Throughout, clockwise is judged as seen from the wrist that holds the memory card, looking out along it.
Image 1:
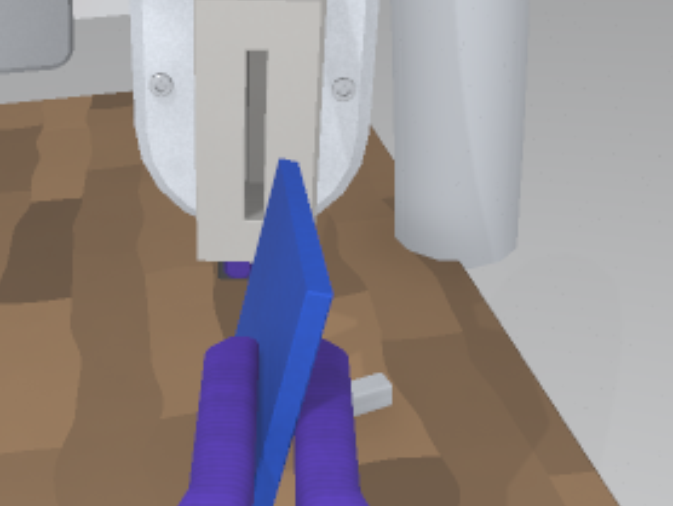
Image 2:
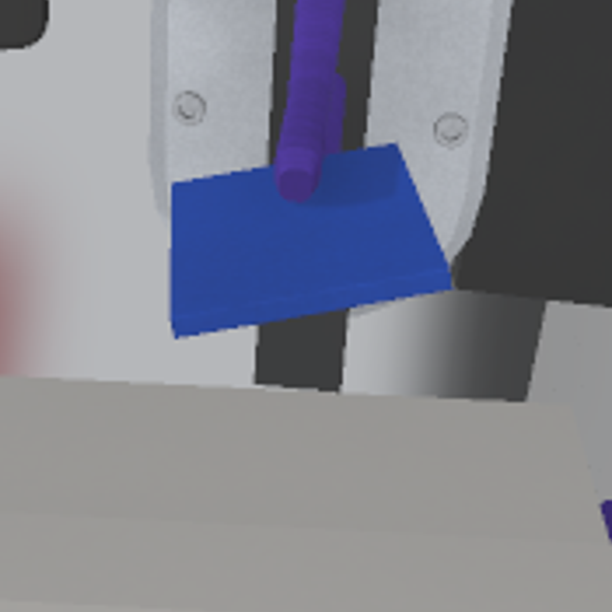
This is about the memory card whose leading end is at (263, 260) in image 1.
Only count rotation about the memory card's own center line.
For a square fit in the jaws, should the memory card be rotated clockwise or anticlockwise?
Anticlockwise
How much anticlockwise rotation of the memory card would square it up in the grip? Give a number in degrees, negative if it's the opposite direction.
13
